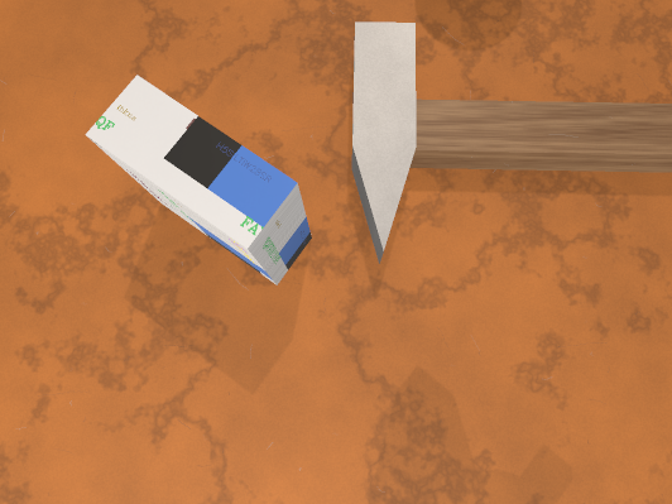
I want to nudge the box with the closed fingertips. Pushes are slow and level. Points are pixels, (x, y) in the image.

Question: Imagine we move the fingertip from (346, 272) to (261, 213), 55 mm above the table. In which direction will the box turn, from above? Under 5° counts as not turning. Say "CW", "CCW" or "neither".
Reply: neither
